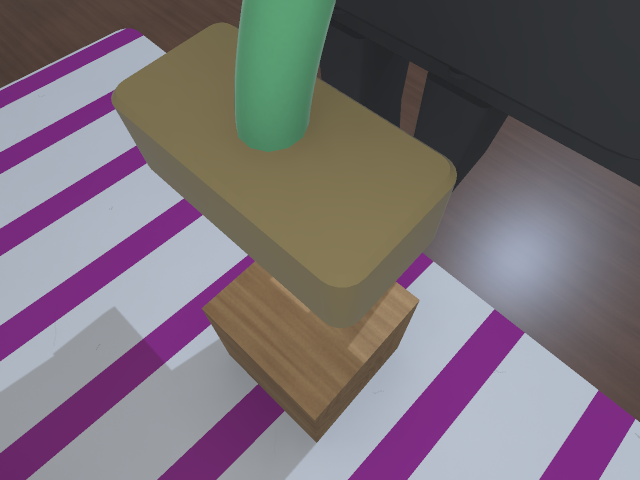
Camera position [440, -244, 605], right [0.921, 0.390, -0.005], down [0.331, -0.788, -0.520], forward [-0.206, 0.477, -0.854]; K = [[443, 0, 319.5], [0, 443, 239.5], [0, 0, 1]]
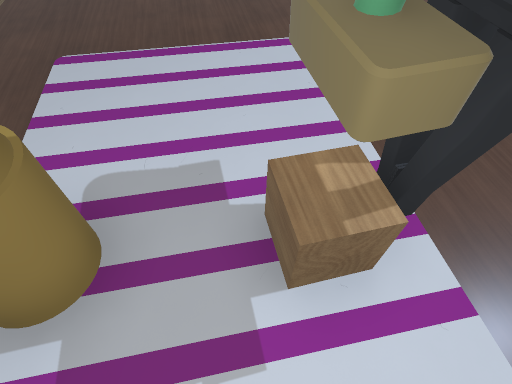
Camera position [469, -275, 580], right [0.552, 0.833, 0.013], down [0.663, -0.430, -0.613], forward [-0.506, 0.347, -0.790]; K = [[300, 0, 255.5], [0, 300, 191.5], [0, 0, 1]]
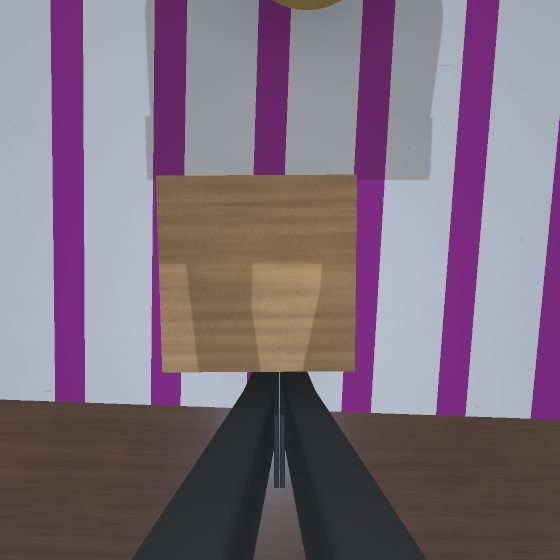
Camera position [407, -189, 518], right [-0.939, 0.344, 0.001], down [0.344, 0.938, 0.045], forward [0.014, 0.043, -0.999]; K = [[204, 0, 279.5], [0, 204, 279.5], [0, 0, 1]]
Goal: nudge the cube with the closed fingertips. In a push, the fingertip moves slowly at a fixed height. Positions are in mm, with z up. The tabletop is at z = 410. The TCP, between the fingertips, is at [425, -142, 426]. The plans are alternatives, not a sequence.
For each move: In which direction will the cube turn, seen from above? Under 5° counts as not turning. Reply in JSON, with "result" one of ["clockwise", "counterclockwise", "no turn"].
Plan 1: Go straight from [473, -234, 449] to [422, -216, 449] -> {"result": "clockwise"}
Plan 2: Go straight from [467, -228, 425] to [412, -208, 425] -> {"result": "clockwise"}
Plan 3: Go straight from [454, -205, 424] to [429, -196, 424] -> {"result": "no turn"}
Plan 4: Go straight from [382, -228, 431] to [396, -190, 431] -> {"result": "clockwise"}
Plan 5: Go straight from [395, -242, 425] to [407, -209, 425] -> {"result": "no turn"}
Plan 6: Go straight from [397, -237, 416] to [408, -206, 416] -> {"result": "no turn"}
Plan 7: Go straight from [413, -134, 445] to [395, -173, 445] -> {"result": "counterclockwise"}
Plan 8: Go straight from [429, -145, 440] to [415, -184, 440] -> {"result": "no turn"}
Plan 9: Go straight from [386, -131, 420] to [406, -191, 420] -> {"result": "counterclockwise"}
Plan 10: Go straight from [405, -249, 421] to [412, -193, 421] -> {"result": "no turn"}
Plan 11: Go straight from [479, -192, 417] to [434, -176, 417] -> {"result": "counterclockwise"}
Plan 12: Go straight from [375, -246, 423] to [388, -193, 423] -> {"result": "clockwise"}
